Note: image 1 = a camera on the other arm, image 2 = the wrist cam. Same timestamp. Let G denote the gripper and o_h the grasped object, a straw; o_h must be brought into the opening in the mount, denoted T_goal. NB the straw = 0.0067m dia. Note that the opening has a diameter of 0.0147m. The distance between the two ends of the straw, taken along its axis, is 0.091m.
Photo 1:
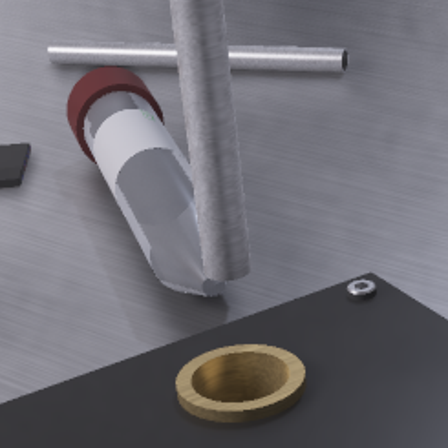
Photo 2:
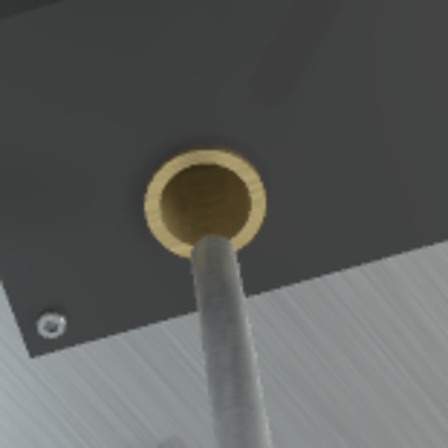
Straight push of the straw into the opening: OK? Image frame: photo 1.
Yes. It's lined up and straight, so slide it straight in.
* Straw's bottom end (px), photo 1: (227, 270)
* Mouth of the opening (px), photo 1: (240, 376)
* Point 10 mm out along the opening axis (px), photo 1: (233, 316)
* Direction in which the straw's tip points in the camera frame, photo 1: [0.08, 0.82, 0.57]
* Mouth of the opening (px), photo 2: (205, 205)
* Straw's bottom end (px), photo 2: (213, 254)
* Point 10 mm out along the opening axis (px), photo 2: (209, 233)
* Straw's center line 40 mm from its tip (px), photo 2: (236, 397)
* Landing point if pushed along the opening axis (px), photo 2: (205, 205)
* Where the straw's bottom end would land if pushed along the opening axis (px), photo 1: (240, 376)
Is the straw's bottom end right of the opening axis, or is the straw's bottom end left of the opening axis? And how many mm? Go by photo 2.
0.0 mm
